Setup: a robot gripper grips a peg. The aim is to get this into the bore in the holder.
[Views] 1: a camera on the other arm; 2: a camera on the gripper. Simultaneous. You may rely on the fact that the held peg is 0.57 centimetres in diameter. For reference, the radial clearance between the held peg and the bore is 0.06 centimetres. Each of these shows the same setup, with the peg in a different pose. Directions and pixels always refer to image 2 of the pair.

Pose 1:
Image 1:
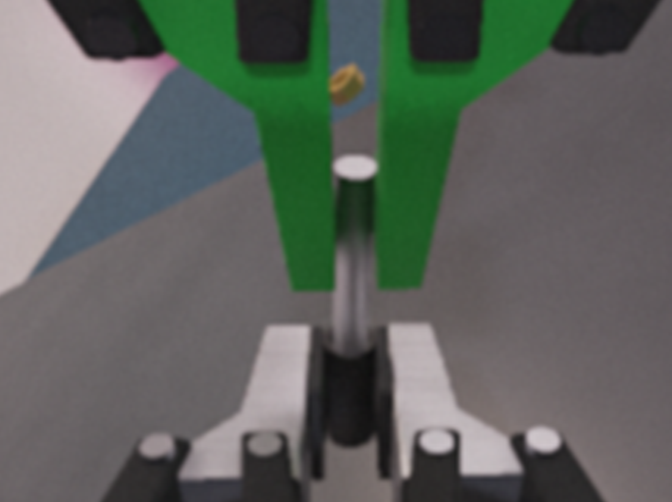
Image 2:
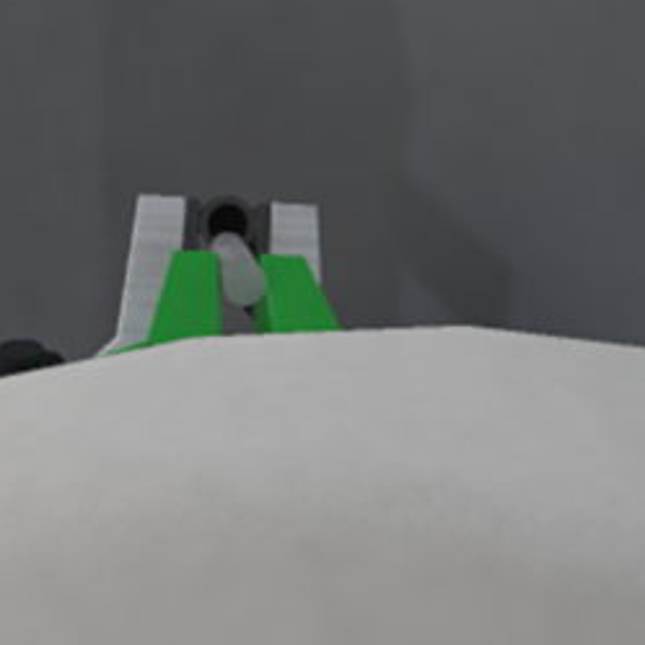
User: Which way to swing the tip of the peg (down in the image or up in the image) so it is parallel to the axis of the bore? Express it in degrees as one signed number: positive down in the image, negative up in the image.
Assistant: 4
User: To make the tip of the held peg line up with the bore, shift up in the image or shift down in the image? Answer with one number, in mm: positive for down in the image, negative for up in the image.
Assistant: -4.2

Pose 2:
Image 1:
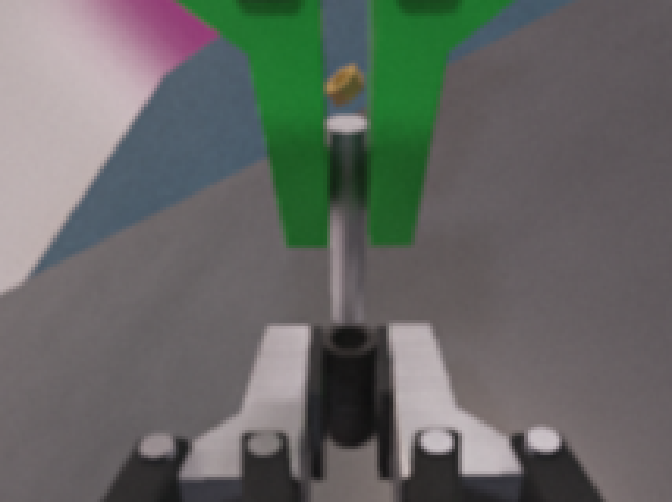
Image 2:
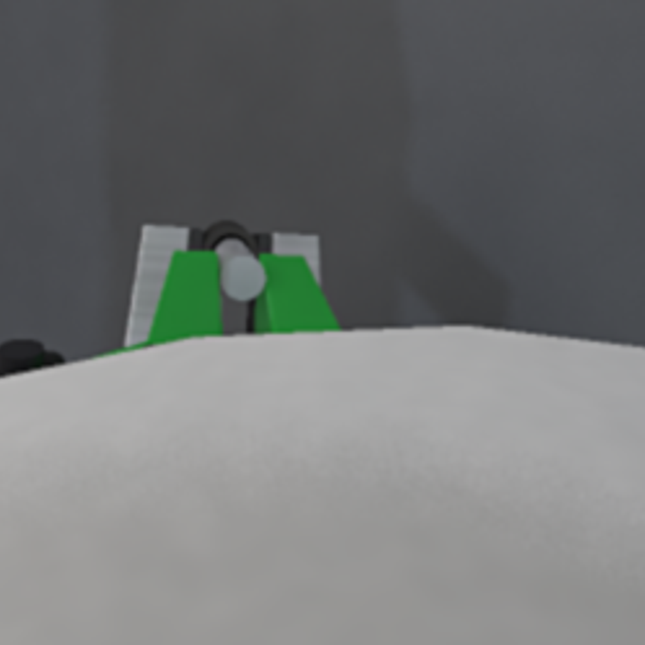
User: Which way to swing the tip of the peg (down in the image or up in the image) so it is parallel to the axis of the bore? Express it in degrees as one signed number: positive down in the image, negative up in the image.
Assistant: 0
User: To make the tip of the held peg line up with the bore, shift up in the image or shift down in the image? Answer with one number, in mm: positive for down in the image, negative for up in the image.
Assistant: 0.0

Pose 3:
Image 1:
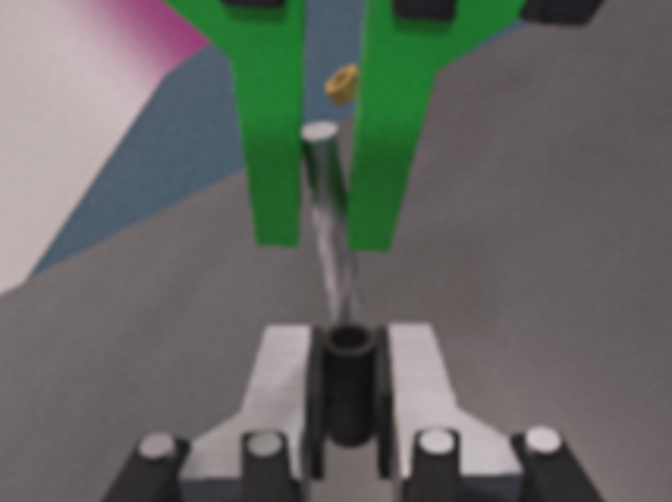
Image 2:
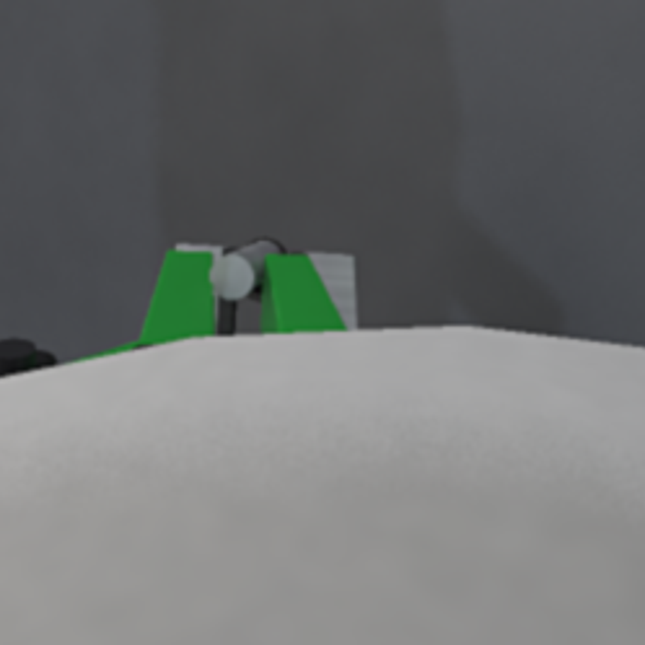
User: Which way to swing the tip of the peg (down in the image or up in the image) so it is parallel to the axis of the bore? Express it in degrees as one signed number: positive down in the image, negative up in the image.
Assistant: 0
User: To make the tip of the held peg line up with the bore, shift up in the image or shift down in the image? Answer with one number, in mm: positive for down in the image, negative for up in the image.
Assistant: 2.9

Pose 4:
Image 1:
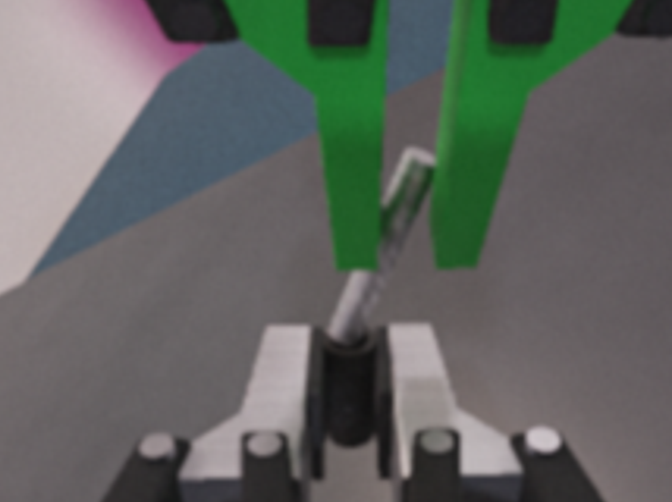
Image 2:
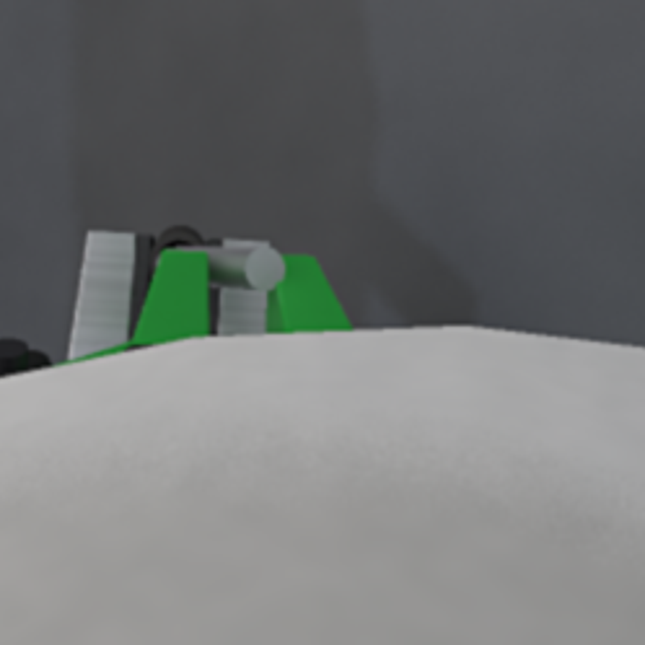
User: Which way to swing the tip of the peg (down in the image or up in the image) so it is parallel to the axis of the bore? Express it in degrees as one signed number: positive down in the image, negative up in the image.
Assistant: -4
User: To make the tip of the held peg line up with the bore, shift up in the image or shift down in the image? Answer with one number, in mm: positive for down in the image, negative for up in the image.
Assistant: -0.6

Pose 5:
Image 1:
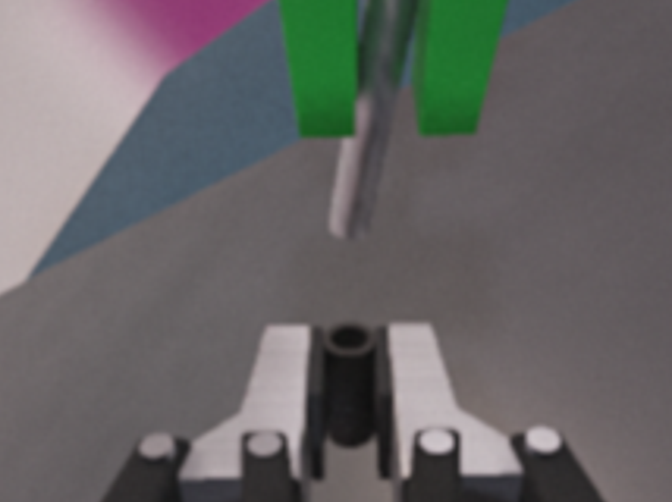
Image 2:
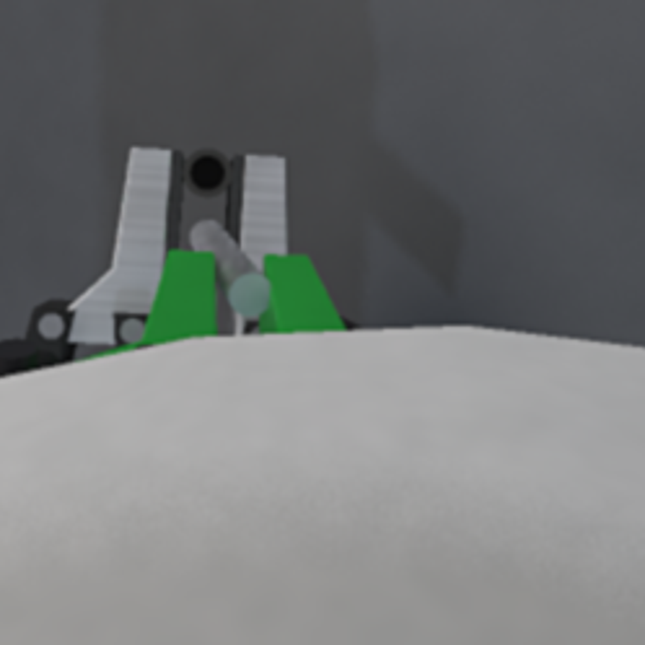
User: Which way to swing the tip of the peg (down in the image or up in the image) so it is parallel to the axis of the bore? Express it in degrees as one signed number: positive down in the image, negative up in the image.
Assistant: 9
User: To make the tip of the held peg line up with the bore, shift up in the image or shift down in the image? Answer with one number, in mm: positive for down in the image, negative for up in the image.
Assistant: -10.6

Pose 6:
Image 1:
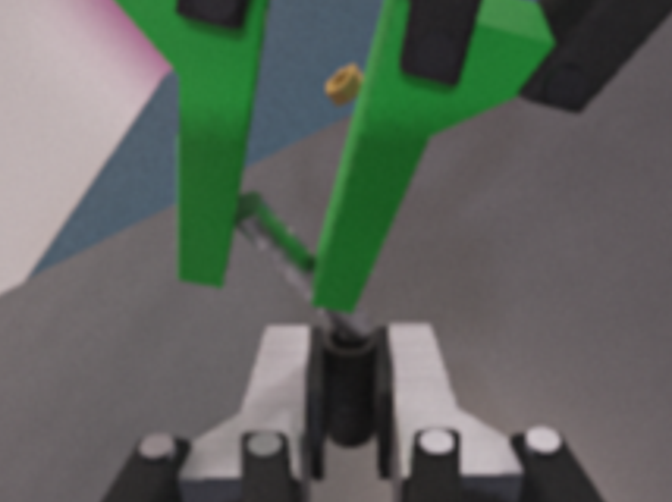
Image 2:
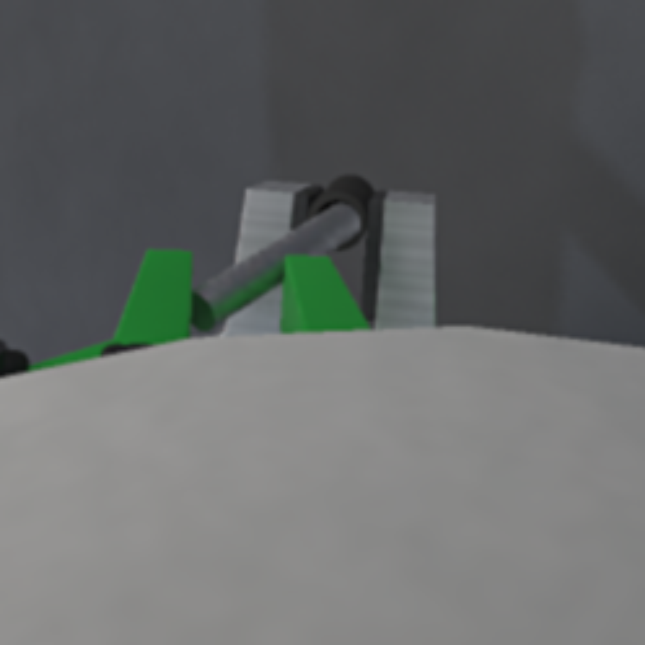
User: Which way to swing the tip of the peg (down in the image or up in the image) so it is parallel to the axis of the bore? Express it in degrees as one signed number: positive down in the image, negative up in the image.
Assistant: 14
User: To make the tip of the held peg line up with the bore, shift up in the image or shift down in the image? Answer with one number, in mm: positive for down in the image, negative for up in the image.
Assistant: 0.5
